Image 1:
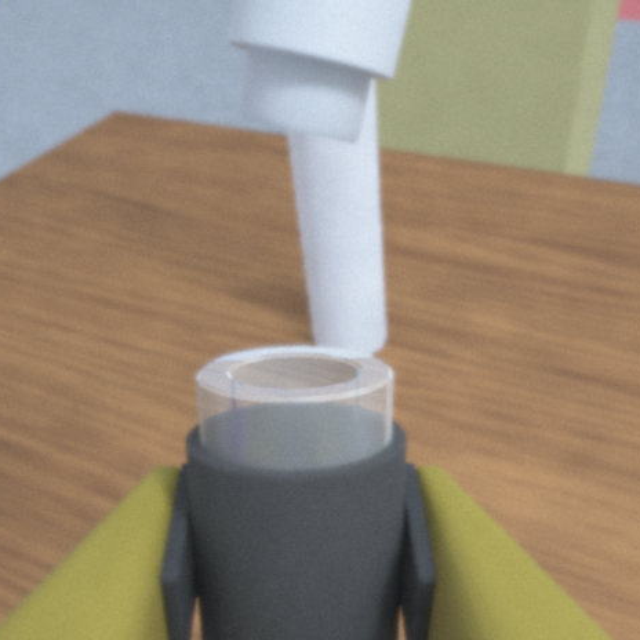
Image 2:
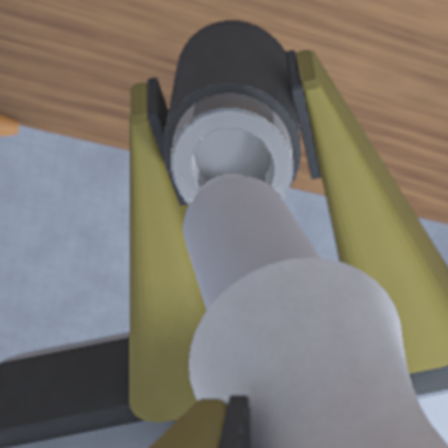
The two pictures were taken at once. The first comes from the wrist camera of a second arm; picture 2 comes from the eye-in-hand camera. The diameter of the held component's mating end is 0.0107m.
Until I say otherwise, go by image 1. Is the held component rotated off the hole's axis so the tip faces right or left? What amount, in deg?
Left, 12°
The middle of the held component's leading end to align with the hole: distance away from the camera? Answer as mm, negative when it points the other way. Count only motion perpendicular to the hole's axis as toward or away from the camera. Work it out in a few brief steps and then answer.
Image 1: tip at [298, 131], hole at [294, 369]
Image 2: tip at [229, 211], hole at [232, 168]
Let g be the gap along the axis, d the offset away from image 1's camera, and s the offset to the right in image 1
s ≈ 0.7 mm
In image 1 it looks 20.5 mm out along the axis: 0.96 g + 0.26 d = 20.5
In image 2 it looks 5.5 mm out along the axis: 0.4 g - 0.88 d - 0.26 s = 5.5
Solving: g = 20.6 mm, d = 2.9 mm
Final answer: -2.9
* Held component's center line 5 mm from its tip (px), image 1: [309, 68]
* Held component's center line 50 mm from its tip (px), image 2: [328, 420]
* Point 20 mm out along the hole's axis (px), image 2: [229, 229]
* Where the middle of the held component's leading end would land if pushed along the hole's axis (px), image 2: [232, 150]
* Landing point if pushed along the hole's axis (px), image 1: [301, 361]
